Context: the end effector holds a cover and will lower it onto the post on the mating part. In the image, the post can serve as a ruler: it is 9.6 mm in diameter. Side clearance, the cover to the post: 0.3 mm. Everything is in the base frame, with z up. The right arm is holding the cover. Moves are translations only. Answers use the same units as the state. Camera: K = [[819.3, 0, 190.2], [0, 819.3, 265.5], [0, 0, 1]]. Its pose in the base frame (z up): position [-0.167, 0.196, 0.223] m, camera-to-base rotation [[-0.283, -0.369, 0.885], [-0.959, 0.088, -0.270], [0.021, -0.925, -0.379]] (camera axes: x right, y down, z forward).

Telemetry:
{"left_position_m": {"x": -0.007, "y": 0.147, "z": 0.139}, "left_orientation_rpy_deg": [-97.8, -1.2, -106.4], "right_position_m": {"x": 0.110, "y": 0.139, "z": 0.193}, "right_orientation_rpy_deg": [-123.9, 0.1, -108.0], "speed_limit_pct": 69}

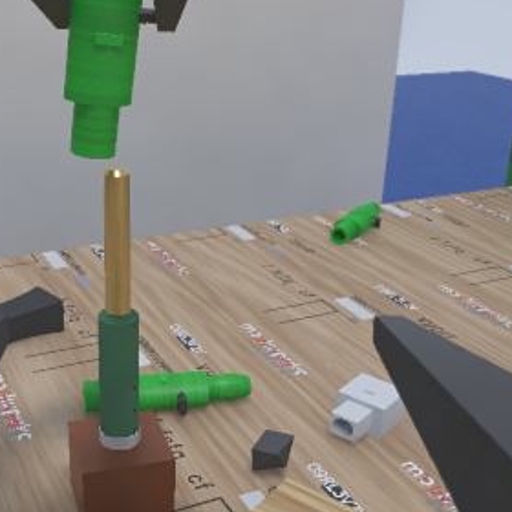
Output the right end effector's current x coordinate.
0.110

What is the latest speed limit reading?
69%
